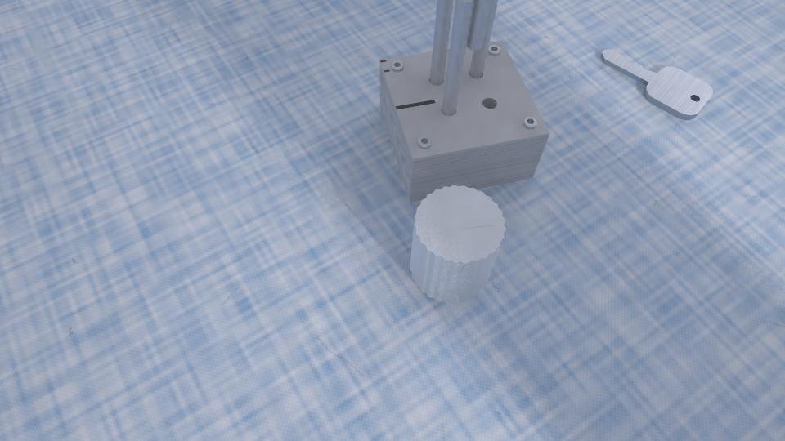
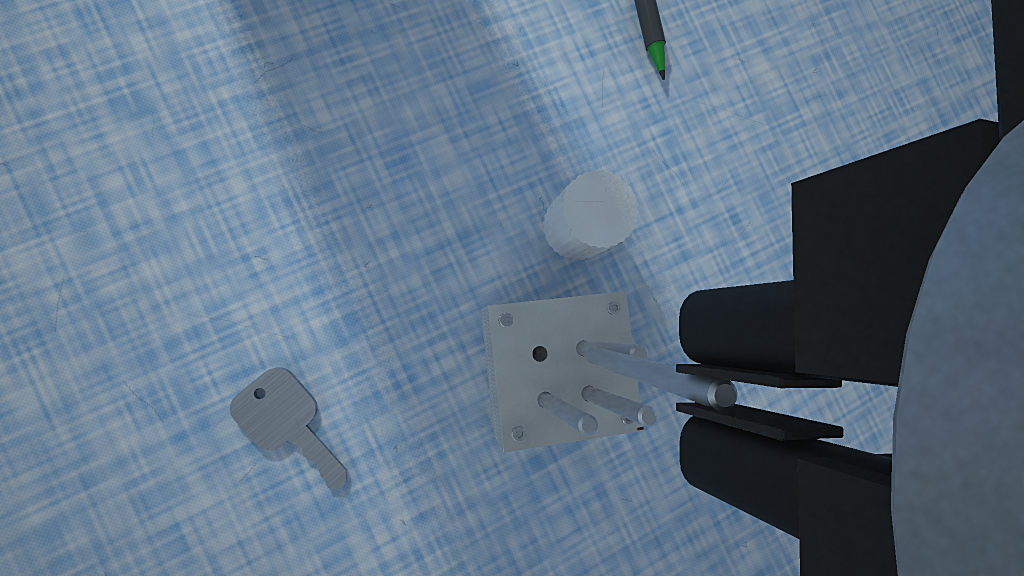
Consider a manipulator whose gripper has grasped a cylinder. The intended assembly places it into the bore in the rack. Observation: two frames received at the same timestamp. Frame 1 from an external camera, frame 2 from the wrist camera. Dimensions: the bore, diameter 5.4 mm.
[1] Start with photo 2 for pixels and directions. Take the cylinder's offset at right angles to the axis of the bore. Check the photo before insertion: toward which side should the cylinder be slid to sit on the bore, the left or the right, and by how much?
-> The left, 10 mm
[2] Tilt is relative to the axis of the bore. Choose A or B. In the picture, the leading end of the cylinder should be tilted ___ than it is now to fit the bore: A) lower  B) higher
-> A
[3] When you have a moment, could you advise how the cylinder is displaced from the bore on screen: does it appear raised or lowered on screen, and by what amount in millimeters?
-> Raised, 1 mm
